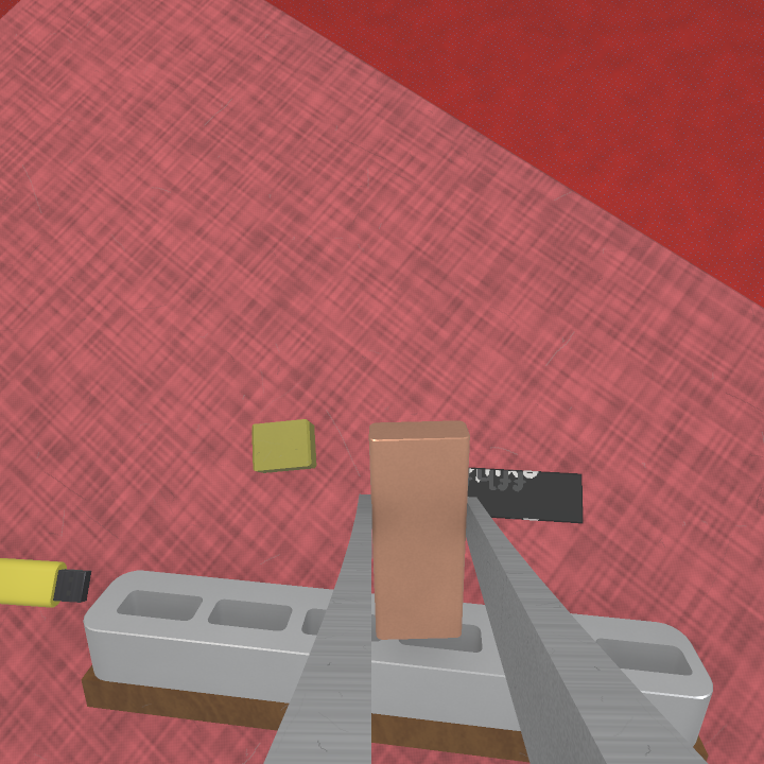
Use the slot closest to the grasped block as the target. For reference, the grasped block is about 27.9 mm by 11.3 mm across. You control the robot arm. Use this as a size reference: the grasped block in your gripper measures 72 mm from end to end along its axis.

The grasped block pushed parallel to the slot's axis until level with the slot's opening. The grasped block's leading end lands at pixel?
(416, 646)
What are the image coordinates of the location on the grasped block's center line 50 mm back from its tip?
(418, 496)
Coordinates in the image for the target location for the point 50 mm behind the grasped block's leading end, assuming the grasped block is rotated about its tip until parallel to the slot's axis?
(426, 494)
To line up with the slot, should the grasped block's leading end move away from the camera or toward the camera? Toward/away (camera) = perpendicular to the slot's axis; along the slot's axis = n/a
Away
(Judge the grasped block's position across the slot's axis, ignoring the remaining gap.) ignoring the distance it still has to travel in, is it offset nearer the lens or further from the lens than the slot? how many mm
nearer the lens, 6.5 mm
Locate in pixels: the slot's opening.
(440, 634)
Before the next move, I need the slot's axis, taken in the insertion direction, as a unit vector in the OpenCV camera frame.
[-0.03, 0.94, 0.34]
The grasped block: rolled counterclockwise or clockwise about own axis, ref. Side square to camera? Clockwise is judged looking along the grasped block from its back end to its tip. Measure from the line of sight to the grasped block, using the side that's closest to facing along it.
Counterclockwise
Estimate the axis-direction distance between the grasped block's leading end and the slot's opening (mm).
9.2 mm
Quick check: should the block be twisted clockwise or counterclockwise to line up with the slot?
clockwise
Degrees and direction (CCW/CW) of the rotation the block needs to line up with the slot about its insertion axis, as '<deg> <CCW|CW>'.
6.7 CW
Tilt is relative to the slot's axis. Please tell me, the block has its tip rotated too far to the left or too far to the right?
Too far to the right.
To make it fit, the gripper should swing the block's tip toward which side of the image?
Left
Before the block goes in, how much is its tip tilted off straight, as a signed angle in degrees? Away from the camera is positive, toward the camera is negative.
+1.6°
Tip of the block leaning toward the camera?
No
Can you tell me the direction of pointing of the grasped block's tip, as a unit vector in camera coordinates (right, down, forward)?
[0.02, 0.93, 0.36]
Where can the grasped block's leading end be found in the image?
(418, 625)
